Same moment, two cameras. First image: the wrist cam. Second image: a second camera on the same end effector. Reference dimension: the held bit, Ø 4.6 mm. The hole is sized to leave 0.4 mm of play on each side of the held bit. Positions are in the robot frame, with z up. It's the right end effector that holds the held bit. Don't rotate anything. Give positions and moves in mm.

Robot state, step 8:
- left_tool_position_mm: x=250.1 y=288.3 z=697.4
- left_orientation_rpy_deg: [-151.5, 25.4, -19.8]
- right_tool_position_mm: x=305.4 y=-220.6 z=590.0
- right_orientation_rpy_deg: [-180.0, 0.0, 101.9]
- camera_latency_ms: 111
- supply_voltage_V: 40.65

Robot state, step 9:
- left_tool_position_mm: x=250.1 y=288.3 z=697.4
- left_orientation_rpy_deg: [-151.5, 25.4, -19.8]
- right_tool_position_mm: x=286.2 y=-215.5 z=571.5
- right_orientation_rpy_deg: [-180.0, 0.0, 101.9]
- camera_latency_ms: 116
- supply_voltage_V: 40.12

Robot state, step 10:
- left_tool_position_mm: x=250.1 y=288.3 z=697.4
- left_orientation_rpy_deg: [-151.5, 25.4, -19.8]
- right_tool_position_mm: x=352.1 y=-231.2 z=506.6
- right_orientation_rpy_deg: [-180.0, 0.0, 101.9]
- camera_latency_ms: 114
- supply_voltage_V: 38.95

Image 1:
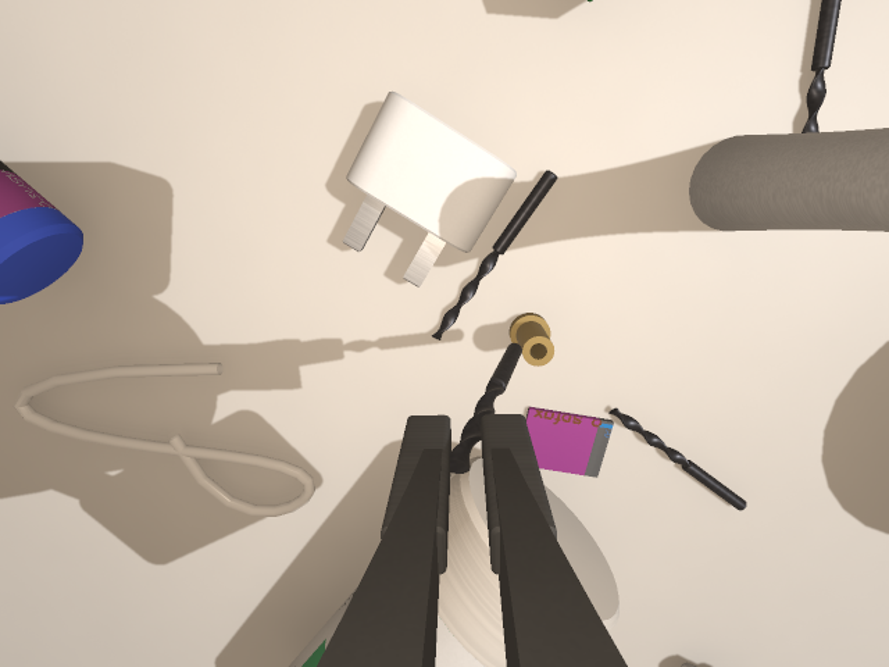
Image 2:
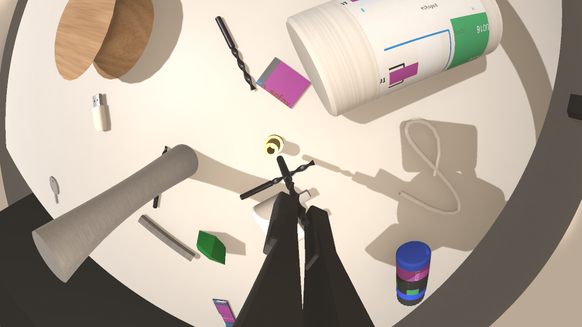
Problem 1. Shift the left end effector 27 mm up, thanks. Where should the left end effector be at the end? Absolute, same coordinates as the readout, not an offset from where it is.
x=250.1 y=288.3 z=724.4
